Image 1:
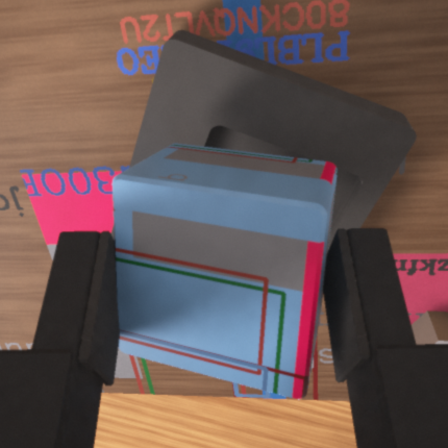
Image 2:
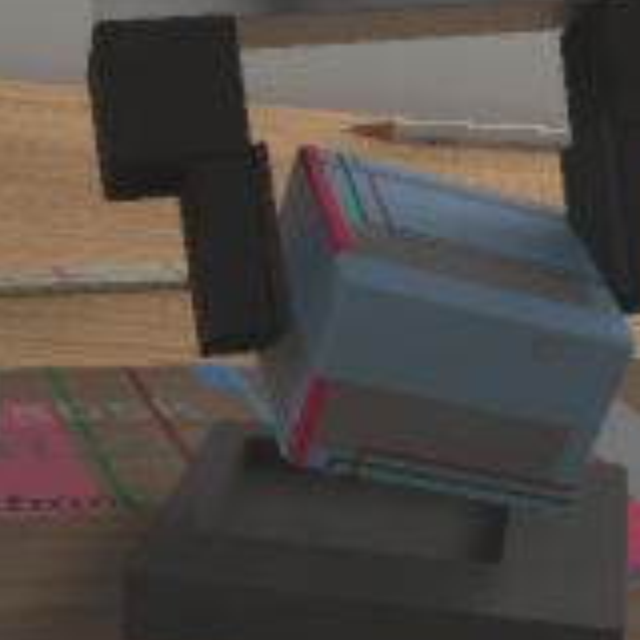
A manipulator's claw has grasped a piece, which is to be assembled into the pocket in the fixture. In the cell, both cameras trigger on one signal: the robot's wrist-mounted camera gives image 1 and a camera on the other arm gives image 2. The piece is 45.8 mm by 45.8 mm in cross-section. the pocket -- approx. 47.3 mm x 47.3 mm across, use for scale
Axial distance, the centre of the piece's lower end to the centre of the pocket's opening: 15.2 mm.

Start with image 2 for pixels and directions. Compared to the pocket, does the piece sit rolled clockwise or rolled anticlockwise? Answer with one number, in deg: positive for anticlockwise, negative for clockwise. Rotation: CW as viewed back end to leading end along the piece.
19
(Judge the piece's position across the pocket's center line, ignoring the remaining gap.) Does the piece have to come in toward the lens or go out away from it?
out
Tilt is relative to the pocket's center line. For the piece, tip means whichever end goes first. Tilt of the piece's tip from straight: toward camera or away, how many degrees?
Away, 9°
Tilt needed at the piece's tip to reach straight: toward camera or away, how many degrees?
Toward, 9°
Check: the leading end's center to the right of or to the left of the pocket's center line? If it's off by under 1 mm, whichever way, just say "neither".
right
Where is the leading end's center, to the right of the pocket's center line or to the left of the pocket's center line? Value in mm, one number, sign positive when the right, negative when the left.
4.8
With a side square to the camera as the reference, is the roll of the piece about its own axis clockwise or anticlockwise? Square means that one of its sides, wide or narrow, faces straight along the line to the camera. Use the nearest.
anticlockwise
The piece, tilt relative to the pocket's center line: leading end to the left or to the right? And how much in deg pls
14° left
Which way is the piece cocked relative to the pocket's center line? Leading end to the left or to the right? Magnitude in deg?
14° left
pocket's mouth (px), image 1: (260, 213)
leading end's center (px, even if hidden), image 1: (245, 230)
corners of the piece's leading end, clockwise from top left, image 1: (172, 145), (334, 164), (317, 315), (171, 284)
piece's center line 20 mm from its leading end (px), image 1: (223, 265)
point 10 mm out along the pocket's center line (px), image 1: (259, 233)
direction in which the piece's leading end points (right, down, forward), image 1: [0.29, -0.26, 0.92]
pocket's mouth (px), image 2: (365, 495)
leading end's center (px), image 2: (401, 414)
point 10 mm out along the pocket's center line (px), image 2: (369, 436)
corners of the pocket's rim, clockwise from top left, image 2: (247, 434), (518, 465), (500, 566), (190, 530)
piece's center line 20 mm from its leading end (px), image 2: (441, 302)
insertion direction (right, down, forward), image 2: [-0.10, 0.90, 0.42]
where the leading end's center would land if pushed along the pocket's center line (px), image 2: (394, 505)
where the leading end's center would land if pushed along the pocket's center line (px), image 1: (248, 200)
